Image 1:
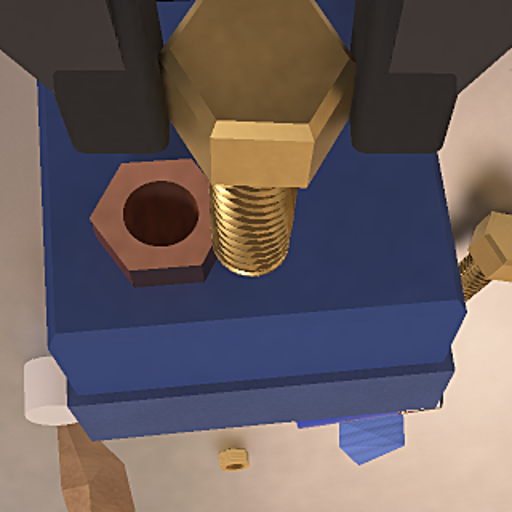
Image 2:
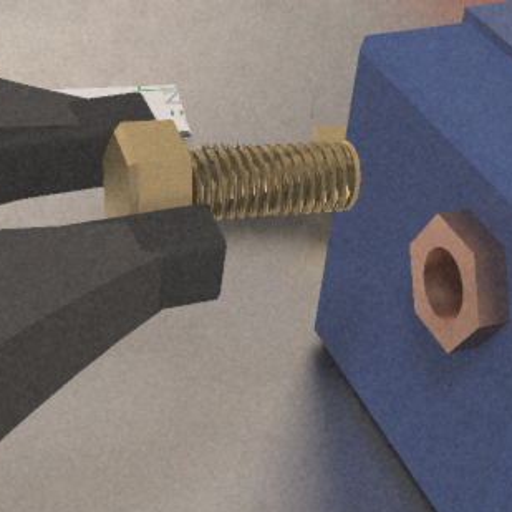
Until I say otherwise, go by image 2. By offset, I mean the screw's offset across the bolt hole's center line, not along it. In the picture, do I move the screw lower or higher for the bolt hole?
Move it lower in the picture.

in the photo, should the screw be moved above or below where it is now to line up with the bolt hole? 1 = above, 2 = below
2

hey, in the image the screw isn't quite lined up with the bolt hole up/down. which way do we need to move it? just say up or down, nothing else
down

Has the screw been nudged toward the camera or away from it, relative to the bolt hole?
Away from it

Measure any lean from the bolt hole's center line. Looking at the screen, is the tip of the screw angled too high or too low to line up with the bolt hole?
Too low

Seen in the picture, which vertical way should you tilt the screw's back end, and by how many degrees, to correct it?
Down, 4.5°
